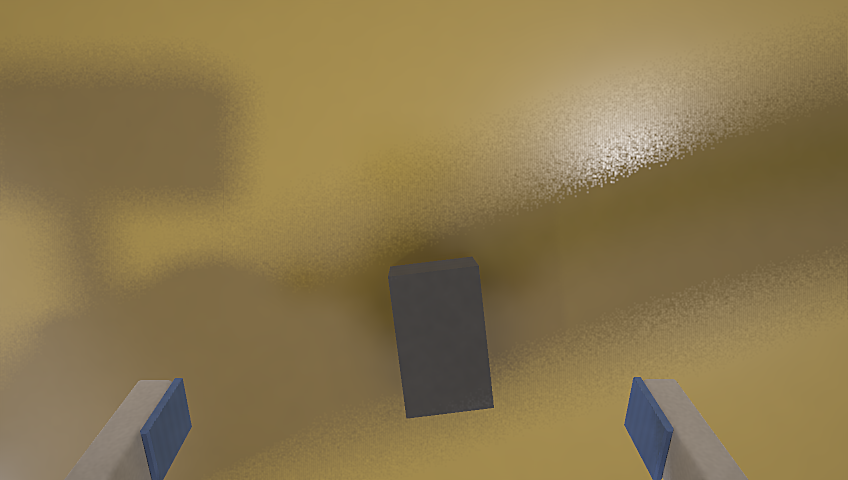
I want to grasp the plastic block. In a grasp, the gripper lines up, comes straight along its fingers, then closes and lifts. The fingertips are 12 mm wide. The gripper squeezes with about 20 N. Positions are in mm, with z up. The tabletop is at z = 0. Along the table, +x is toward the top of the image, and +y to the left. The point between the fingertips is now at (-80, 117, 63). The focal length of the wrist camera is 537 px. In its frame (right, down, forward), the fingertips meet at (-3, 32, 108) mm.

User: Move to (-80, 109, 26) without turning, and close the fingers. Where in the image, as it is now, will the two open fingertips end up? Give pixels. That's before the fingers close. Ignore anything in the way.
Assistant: (276, 343) and (603, 343)

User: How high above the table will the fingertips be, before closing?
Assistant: 26 mm

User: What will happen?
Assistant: The fingers miss it, and close on air.
